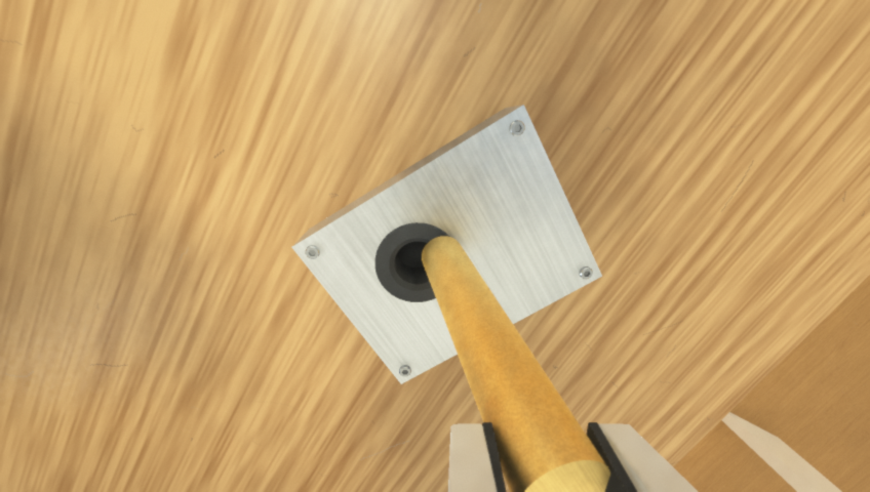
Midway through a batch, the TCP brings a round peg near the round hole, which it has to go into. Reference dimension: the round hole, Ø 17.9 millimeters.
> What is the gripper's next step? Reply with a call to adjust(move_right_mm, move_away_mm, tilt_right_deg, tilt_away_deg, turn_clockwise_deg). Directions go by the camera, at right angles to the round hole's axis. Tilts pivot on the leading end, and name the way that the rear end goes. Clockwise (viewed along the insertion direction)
adjust(-9.7, 2.9, -7, -7, 0)
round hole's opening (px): (417, 265)
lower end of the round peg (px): (442, 255)
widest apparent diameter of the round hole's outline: 47 px
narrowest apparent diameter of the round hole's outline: 43 px
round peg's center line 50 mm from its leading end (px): (487, 343)
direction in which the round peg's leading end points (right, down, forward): [-0.21, -0.41, 0.89]
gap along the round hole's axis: 1 mm
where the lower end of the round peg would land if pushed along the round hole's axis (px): (441, 254)
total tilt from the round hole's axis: 10°
